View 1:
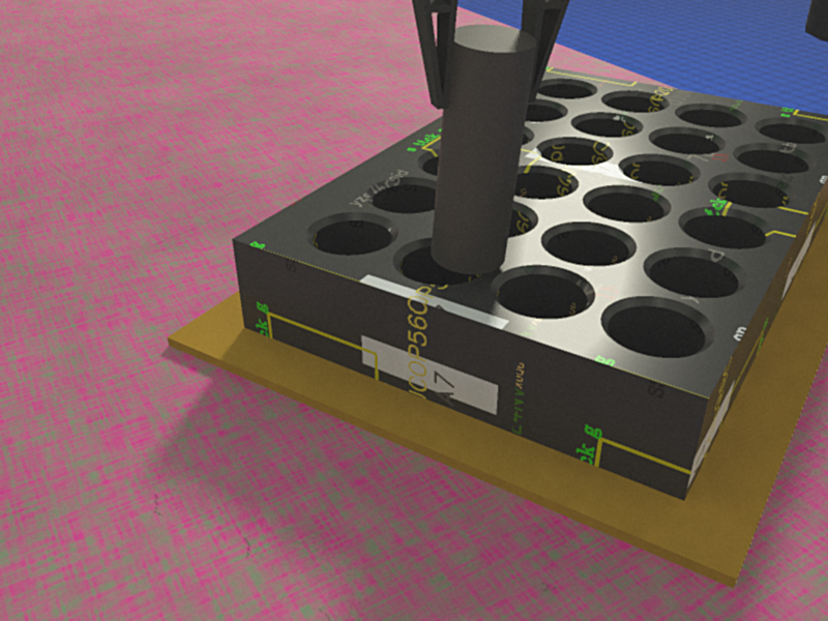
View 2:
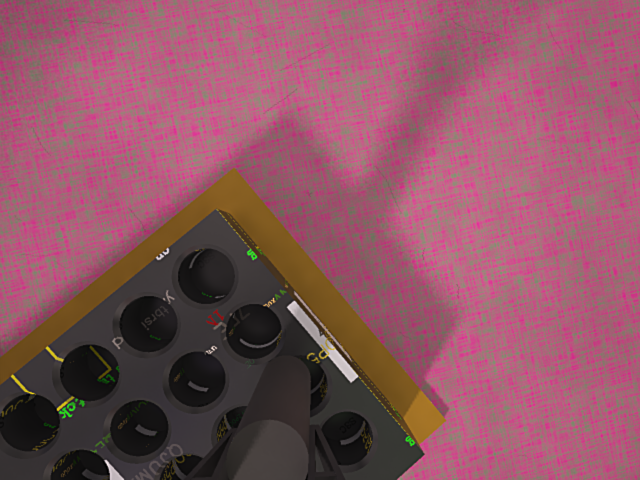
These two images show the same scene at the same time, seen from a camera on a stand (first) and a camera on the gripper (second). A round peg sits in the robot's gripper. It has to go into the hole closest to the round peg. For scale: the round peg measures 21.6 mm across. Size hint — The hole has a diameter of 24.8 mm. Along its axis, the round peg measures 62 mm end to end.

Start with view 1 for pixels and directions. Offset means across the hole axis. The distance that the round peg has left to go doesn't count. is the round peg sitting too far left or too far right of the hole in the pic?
too far right

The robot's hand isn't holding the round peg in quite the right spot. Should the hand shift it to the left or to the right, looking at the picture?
It should shift it to the left.

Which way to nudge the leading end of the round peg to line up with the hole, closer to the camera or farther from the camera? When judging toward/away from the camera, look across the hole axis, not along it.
farther

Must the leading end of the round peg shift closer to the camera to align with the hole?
no

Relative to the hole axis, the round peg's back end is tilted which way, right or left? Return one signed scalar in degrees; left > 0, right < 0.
-4

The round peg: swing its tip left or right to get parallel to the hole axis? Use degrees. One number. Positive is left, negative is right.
-4

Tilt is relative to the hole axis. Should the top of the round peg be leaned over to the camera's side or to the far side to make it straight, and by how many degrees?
To the far side, 2 degrees.

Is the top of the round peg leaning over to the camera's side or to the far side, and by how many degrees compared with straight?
To the camera's side, 2 degrees.
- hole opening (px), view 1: (441, 259)
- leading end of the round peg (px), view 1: (468, 254)
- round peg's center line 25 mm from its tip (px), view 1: (477, 175)
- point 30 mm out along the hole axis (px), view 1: (443, 164)
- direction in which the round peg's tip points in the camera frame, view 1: [-0.06, 0.81, 0.58]
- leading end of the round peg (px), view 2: (286, 380)
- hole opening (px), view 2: (300, 387)
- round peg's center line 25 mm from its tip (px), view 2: (280, 403)
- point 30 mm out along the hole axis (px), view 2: (301, 422)
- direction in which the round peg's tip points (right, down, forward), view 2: [-0.02, 0.05, 1.00]
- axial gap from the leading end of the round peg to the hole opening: 3 mm
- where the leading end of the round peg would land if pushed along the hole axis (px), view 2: (286, 377)
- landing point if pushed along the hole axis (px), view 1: (467, 264)

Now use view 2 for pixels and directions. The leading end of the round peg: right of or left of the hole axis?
left

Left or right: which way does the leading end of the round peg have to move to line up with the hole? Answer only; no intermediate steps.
right
